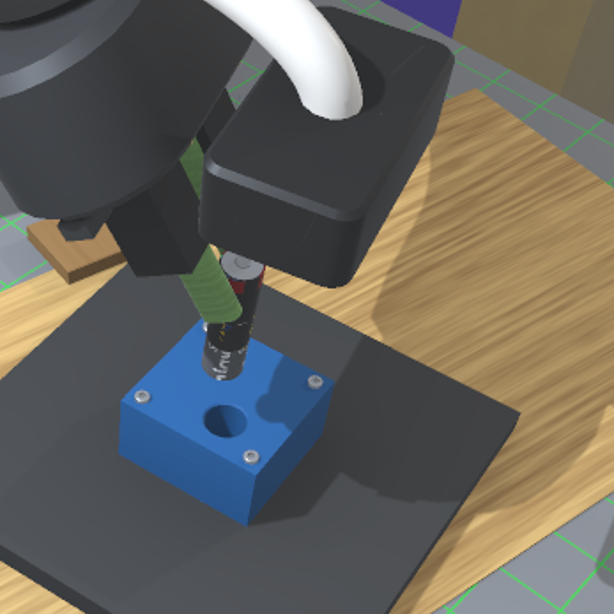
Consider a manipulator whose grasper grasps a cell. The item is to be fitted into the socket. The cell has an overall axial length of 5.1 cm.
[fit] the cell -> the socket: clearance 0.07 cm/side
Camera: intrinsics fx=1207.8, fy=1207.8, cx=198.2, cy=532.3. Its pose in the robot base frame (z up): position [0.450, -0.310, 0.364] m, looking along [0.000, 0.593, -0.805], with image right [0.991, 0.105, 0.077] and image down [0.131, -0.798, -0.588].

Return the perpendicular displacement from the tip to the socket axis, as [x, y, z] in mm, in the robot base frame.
[3.8, 0.9, 0.0]
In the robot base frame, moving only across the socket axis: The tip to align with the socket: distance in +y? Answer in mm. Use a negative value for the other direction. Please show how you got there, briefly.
Move right ≈ 3.8 mm, along [1.00, -0.01, 0.00]
Move away from the camera ≈ 0.9 mm, along [0.01, 1.00, 0.00]
y: 3.8 × -0.01 + 0.9 × 1.0 = 0.9 mm
Answer: +0.9
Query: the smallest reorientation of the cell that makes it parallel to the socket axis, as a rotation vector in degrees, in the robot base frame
[-6, -2, 0]
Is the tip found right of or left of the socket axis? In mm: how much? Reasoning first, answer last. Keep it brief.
Tip at (222,364), socket at (225,419)
Gap along the axis ≈ 28.5 mm
Pushed straight in, it lands at (214,420)
Its miss has a component of 10.7 px left
Scale that way ≈ 2.8 px/mm
Offset = 10.7 / 2.8 = 3.8 mm
Answer: left, 3.8 mm
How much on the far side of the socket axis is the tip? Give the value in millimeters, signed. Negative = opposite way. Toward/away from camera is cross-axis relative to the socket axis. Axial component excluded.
-0.9
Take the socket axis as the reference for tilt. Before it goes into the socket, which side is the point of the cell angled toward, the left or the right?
It's angled toward the left.
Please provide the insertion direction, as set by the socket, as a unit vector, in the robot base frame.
[0.00, 0.00, -1.00]
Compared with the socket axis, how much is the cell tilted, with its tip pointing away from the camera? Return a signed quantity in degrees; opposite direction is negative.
+6
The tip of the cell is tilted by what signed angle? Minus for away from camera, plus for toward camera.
-6°
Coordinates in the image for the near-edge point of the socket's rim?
(223,436)
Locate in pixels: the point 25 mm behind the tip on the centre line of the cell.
(231,316)
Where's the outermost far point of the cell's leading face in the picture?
(224,347)
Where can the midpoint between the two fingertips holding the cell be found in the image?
(236,291)
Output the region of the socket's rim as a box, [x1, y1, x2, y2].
[204, 403, 247, 436]
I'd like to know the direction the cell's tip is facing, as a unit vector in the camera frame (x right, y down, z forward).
[-0.10, 0.49, 0.87]
